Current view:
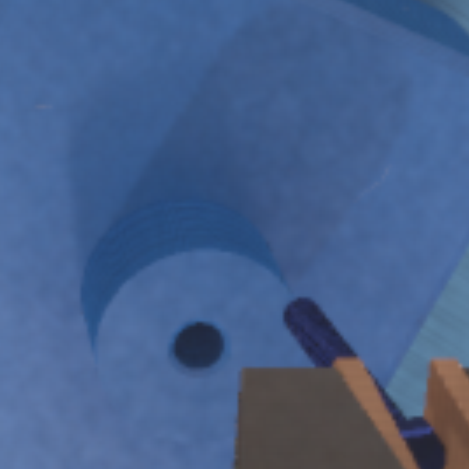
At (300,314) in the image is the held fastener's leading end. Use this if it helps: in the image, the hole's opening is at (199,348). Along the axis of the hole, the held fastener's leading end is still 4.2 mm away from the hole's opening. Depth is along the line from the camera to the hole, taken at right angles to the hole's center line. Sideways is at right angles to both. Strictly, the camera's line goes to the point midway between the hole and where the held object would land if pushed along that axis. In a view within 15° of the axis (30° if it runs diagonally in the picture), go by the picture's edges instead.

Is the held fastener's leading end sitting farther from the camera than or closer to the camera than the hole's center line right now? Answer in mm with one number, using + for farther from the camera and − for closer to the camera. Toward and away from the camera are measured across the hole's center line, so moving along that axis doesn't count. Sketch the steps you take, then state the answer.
Leading end at (300,314), hole at (199,348)
Gap along the axis ≈ 4.2 mm
Pushed straight in, it lands at (291,294)
Its miss has a component of 14.9 px closer to the camera
Scale that way ≈ 11.47 px/mm
Offset = 14.9 / 11.47 = 1.3 mm
So: -1.3
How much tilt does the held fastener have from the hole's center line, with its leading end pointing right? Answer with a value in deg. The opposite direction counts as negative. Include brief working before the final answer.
Leading end at (300,314)
10 mm back along its center line: (338,364)
If it were straight, that would be at (325,364)
The difference has a component of 12.4 px right
At about 13.93 px/mm, that's 12.4 / 13.93 = 0.9 mm
Its back end leans asin(0.9 / 10) = 5° that way, so its leading end points left
So: -5
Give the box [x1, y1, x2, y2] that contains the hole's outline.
[174, 324, 225, 372]
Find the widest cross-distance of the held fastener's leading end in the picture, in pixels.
38
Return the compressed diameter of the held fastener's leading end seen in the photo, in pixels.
33
